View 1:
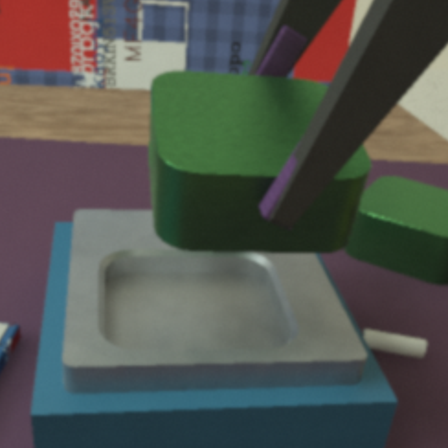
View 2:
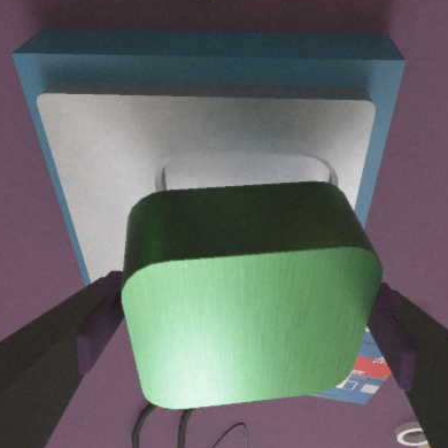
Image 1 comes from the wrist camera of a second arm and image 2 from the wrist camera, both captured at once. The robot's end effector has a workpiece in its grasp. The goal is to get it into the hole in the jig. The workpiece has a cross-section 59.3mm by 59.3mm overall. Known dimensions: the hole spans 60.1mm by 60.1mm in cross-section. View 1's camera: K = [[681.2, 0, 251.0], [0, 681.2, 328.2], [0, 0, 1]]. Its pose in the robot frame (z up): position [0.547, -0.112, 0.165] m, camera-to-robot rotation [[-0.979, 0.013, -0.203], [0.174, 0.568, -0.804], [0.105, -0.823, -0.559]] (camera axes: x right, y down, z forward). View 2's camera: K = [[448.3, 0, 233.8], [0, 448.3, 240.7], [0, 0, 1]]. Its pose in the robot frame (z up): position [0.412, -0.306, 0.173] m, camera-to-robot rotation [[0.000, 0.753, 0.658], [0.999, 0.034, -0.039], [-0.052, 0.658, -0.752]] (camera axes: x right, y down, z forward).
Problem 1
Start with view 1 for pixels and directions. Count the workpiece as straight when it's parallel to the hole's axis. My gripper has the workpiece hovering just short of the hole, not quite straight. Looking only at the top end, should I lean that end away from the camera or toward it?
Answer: Away from the camera.
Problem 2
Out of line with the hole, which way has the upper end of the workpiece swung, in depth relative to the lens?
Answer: Toward the lens
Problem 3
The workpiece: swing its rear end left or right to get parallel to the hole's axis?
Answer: left
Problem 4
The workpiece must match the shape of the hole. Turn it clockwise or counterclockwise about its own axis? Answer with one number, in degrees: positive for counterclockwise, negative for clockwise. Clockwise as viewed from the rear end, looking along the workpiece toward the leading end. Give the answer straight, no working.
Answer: 1
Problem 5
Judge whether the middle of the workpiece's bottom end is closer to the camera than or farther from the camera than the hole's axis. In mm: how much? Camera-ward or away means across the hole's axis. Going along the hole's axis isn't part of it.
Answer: farther, 3.2 mm
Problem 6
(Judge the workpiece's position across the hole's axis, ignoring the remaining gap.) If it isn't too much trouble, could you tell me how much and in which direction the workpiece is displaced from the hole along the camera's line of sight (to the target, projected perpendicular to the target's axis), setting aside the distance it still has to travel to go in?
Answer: 3.2 mm away from the camera
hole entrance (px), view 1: [194, 294]
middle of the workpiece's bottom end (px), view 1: [245, 194]
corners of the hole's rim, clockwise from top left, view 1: [104, 251], [263, 252], [299, 344], [104, 347]
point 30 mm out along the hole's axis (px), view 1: [200, 213]
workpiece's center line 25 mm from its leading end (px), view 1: [256, 121]
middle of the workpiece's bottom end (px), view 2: [239, 269]
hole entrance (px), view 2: [244, 227]
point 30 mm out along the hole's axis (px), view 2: [241, 285]
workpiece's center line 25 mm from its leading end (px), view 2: [252, 338]
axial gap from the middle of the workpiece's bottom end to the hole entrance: 36.5 mm
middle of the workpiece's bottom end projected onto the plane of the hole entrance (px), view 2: [243, 196]
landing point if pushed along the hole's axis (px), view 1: [234, 292]
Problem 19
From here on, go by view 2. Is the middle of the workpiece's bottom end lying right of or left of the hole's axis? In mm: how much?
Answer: left, 1.1 mm
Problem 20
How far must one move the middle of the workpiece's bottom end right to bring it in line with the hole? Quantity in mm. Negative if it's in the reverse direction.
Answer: 1.1
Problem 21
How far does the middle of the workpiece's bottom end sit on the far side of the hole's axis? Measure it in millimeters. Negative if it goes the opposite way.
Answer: -14.0
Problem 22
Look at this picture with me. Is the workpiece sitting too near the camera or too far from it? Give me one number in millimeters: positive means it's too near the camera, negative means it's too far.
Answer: +14.0 mm
